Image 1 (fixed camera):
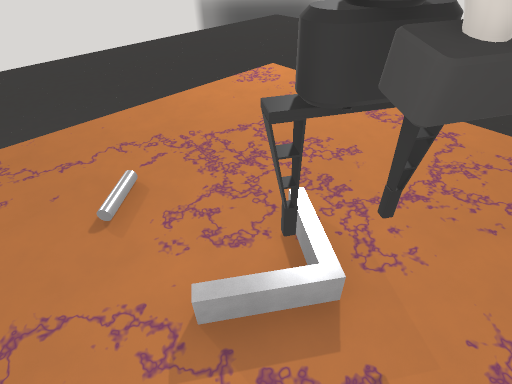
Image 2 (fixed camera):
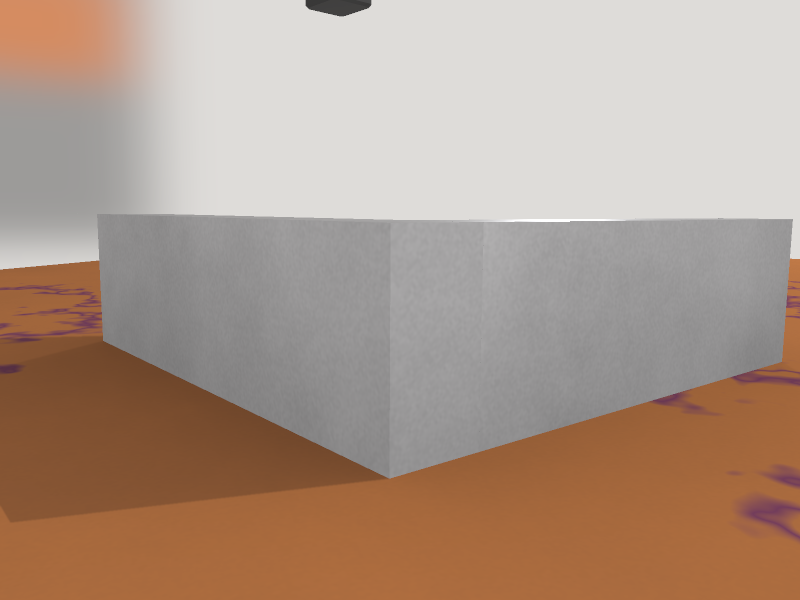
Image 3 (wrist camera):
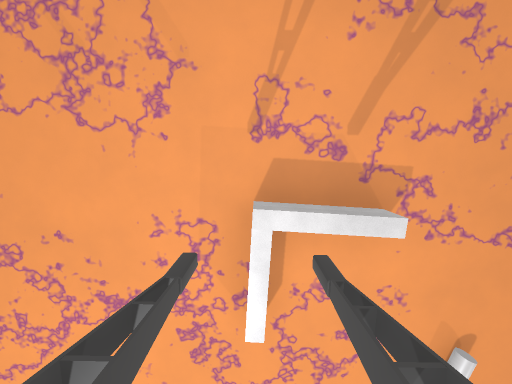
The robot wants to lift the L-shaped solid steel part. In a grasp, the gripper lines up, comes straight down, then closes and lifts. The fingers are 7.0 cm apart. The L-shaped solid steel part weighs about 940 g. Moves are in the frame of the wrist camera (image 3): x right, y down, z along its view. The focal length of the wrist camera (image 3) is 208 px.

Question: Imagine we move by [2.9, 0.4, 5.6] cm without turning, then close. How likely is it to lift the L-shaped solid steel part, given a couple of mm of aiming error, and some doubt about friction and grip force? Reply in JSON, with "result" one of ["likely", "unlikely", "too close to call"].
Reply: {"result": "too close to call"}

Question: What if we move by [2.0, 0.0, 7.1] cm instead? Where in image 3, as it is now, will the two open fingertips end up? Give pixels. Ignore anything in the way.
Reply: [239, 235] and [313, 236]

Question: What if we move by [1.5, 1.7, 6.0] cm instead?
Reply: [232, 257] and [310, 258]

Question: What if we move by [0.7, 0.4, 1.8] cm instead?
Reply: [215, 256] and [315, 258]
